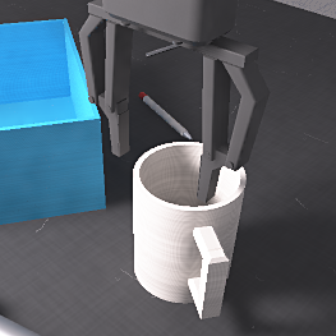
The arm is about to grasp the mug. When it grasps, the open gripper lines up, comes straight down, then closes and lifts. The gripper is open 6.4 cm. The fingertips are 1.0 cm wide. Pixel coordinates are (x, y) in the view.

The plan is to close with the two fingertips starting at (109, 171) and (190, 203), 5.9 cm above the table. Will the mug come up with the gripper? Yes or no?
Yes
